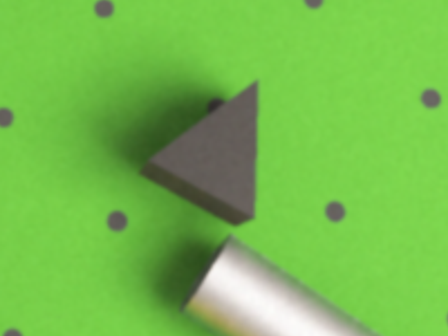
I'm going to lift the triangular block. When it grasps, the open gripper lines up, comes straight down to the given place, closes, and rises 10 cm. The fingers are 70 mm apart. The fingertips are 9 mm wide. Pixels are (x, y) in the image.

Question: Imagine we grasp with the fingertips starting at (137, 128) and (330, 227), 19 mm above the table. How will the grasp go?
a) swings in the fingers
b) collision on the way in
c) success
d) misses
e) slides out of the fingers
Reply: c
